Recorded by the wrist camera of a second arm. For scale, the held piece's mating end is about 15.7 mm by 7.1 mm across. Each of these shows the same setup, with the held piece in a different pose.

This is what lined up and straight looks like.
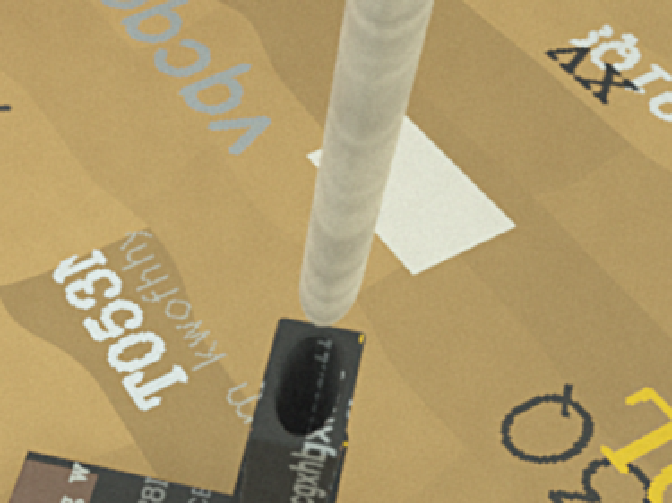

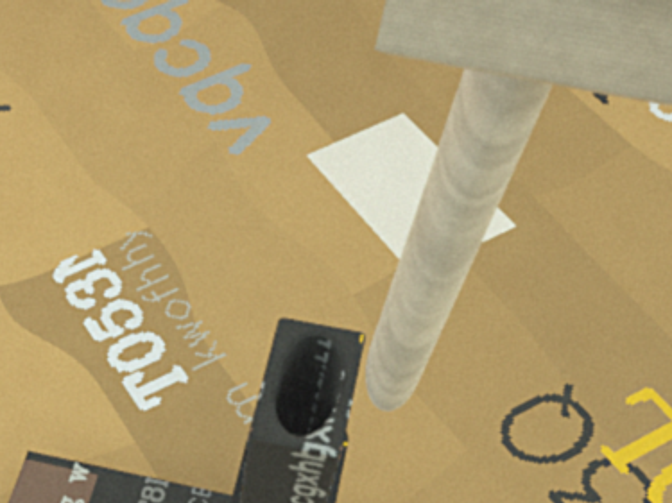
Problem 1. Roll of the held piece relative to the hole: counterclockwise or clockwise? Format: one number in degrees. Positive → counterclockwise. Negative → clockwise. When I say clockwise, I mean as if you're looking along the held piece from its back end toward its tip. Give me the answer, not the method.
-2

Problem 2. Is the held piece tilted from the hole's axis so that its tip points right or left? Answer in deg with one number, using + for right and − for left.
-1

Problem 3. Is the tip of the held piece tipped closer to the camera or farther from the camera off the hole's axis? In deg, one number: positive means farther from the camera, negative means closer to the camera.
2

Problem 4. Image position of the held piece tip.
(395, 360)

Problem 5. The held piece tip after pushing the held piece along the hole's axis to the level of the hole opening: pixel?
(382, 398)

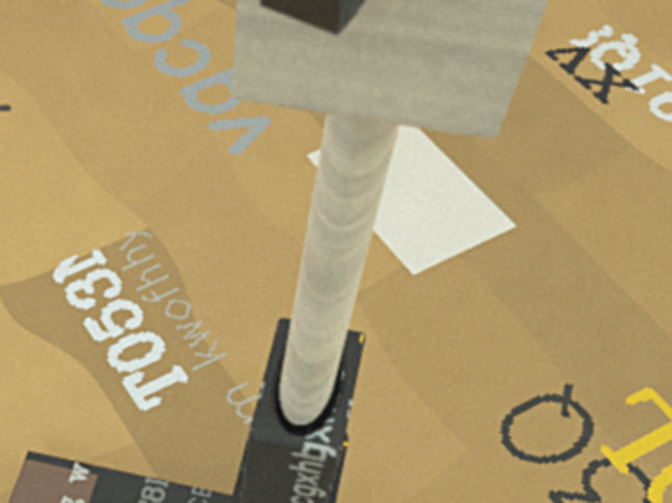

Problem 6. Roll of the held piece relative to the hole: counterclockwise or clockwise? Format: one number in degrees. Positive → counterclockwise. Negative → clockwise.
0

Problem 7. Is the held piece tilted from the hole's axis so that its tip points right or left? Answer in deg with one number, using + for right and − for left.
0

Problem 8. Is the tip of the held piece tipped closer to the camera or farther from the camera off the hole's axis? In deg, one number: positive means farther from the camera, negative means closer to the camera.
0

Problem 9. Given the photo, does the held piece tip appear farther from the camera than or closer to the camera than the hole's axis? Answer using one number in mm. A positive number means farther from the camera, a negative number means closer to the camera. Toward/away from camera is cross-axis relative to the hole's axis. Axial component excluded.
0.5

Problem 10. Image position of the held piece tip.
(308, 378)

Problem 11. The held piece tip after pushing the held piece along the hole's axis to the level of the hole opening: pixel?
(307, 378)
